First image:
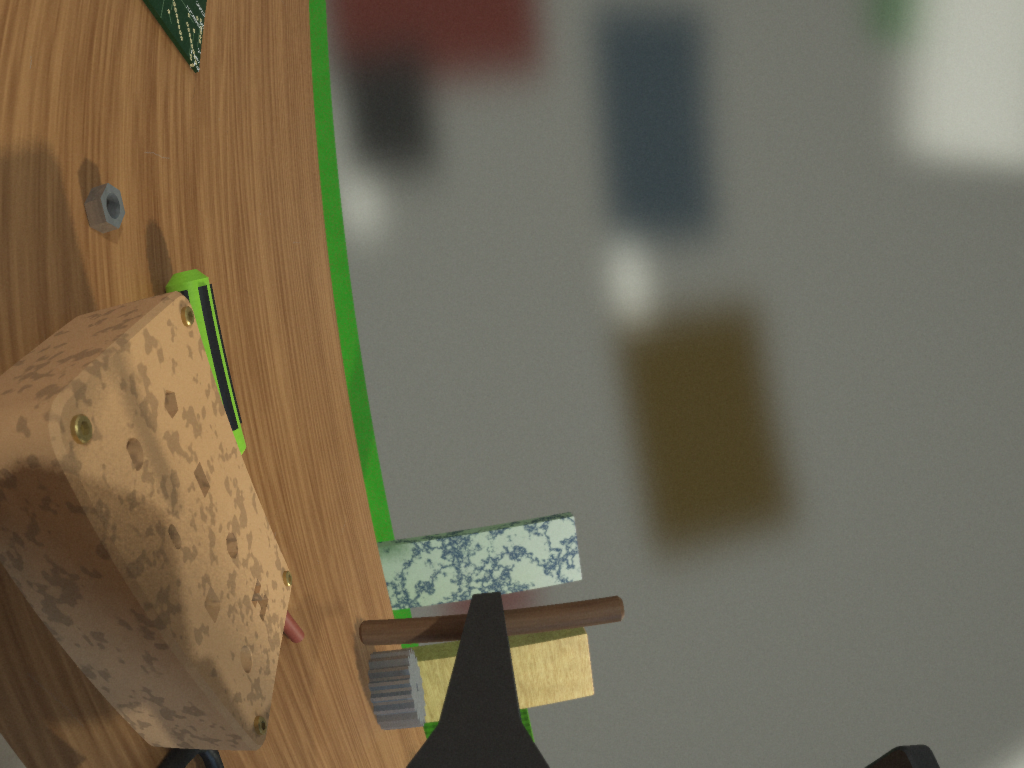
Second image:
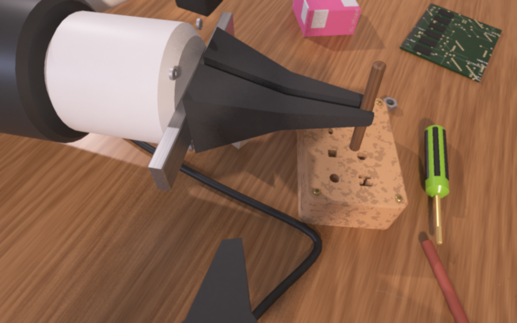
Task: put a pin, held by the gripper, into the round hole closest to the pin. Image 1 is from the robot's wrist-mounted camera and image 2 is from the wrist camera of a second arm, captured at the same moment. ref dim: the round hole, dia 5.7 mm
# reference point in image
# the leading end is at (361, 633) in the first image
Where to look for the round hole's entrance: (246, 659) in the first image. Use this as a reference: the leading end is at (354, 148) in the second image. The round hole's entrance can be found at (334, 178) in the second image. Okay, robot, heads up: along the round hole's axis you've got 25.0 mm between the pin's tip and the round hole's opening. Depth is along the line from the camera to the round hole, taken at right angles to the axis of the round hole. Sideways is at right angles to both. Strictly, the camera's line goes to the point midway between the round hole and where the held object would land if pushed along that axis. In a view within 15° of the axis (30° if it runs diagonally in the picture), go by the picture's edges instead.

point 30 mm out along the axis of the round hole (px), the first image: (387, 648)
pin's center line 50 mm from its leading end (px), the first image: (617, 608)
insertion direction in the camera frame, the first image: [-0.98, 0.15, -0.08]
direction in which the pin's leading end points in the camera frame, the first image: [-0.99, 0.12, 0.00]
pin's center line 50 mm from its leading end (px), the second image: (379, 65)
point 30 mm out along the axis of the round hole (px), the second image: (350, 143)
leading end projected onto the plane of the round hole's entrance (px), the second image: (340, 176)
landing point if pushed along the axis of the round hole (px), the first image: (247, 642)
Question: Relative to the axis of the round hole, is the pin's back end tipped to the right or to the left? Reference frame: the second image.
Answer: left
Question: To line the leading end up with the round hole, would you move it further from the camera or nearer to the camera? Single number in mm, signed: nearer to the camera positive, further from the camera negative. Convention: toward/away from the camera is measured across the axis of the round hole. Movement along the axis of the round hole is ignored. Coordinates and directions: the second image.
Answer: 2.7
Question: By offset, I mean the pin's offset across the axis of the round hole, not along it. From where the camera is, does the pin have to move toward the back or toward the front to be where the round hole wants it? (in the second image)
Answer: front
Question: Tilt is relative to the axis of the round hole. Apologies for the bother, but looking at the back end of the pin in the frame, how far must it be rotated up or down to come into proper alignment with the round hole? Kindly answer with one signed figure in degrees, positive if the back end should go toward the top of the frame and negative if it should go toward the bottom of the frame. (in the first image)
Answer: +4°
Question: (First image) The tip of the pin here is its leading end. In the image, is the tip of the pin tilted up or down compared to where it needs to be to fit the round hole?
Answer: up
